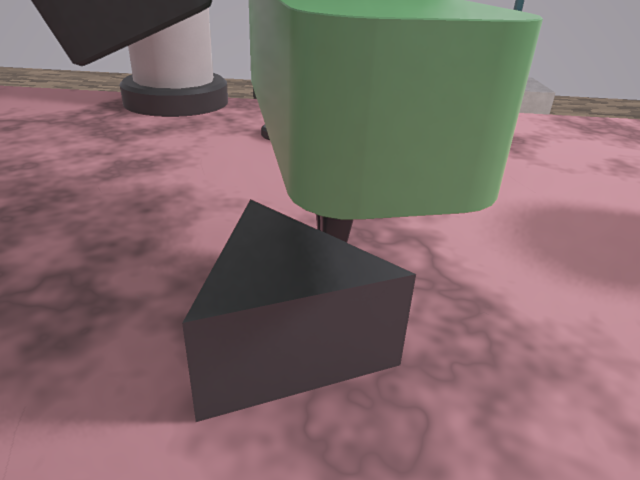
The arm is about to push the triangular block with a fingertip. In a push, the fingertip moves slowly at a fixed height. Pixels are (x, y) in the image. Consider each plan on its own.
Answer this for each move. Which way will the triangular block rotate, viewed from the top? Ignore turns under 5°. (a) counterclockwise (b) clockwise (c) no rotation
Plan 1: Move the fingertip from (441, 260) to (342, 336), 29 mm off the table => b
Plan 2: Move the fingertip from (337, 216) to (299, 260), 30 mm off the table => c
